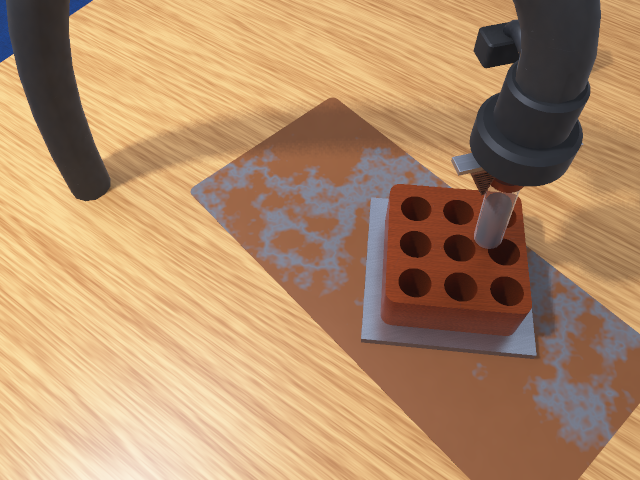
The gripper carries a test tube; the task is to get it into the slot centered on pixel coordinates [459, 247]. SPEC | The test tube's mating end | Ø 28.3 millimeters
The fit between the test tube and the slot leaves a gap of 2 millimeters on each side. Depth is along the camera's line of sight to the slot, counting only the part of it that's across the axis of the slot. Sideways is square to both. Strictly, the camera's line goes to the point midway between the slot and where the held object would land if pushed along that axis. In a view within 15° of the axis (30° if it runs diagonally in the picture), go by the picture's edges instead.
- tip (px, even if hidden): [487, 237]
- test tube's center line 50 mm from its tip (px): [496, 210]
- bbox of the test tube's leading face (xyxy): [475, 226, 500, 248]
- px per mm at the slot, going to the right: 1.0
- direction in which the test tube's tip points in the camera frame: [0.09, 0.51, 0.86]
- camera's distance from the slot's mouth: 60.1 cm
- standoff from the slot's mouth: 1 mm
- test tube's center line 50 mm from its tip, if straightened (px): [500, 209]
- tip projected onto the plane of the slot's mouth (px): [487, 238]
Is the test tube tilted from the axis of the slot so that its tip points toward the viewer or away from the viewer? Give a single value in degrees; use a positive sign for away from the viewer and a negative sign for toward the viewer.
3
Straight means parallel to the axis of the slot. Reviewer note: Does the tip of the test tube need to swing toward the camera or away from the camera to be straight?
The tip needs to swing 3° toward the camera.
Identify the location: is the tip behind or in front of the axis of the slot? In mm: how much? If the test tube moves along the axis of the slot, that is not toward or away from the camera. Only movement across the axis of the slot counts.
behind, 24 mm
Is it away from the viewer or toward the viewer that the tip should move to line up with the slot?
toward
